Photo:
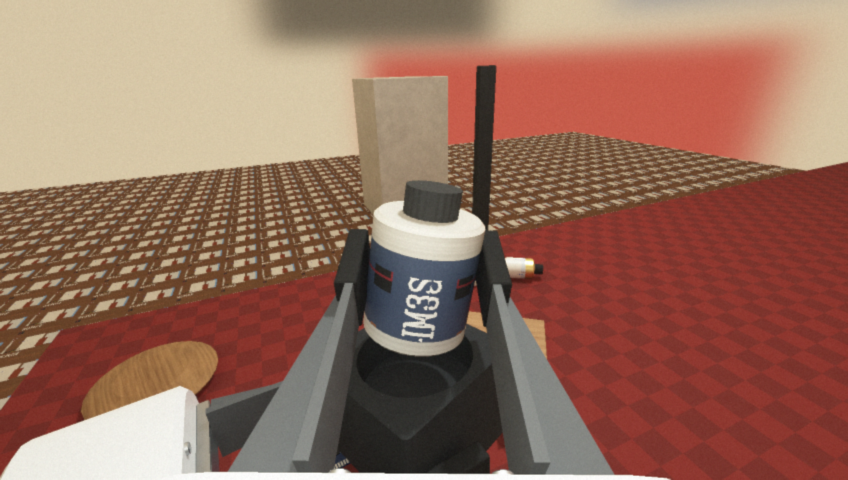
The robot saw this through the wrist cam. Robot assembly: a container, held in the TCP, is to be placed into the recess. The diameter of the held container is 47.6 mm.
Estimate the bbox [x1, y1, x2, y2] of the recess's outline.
[356, 319, 473, 397]

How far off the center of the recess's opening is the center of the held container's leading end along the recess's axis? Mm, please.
10 mm

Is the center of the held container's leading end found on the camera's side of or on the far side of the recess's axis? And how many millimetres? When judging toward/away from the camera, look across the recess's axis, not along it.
far side, 7 mm

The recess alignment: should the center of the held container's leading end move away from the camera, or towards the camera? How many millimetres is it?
towards, 7 mm

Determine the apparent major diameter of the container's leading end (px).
92 px

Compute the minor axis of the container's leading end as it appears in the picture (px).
51 px

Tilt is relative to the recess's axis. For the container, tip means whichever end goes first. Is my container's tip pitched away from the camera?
No.

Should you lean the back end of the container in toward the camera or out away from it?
toward

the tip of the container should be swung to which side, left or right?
right

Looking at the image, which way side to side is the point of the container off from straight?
Left

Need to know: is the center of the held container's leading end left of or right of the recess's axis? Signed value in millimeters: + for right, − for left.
1

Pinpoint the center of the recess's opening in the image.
[414, 353]

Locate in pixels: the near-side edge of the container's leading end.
[416, 356]

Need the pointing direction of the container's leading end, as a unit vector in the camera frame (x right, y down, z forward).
[-0.14, 0.94, 0.33]

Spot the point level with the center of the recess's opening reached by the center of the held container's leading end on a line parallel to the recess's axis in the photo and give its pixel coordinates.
[415, 343]

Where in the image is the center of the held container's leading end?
[413, 327]

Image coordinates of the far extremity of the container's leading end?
[411, 304]

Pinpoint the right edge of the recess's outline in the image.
[471, 346]
